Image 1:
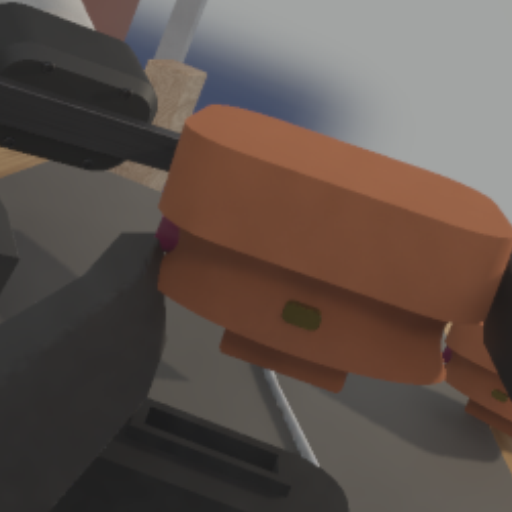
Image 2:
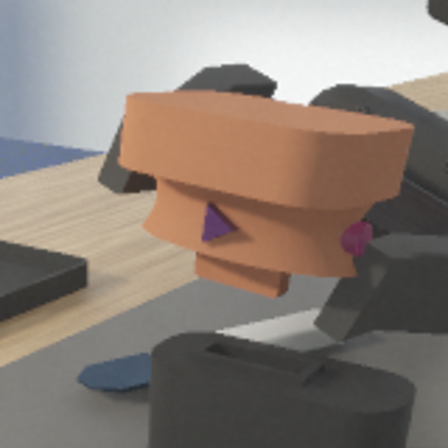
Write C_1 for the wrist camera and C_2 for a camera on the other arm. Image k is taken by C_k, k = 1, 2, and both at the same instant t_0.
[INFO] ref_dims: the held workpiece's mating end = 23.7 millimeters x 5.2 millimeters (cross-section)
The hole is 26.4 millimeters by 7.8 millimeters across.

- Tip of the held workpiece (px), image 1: [279, 367]
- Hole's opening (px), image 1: [213, 439]
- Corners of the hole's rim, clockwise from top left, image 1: [150, 406], [278, 455], [278, 474], [144, 423]
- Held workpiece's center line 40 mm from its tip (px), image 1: [349, 167]
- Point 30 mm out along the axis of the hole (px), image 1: [272, 293]
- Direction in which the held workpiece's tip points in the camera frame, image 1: [-0.31, 0.94, 0.14]
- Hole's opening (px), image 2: [256, 357]
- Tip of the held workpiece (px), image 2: [239, 285]
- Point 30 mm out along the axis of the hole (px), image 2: [268, 238]
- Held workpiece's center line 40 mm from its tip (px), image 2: [268, 113]
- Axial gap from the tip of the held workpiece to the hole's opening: 17 mm
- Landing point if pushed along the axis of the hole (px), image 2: [233, 351]
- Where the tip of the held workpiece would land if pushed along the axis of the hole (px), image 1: [245, 452]
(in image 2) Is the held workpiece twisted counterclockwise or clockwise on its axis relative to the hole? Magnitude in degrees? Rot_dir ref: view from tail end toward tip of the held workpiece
Clockwise, 4°
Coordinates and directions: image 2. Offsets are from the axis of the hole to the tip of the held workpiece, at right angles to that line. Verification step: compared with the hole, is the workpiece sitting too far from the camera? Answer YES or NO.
YES
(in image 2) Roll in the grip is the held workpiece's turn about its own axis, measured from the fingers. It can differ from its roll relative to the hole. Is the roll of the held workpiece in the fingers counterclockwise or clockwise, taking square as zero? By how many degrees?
Clockwise, 4°
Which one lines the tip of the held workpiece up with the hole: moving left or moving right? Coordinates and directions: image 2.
Right
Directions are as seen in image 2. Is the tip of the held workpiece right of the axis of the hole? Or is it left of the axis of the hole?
Left
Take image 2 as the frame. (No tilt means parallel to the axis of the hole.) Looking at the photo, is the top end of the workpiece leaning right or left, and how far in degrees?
Right, 5°
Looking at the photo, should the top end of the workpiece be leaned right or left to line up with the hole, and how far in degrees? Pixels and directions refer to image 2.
Left, 5°
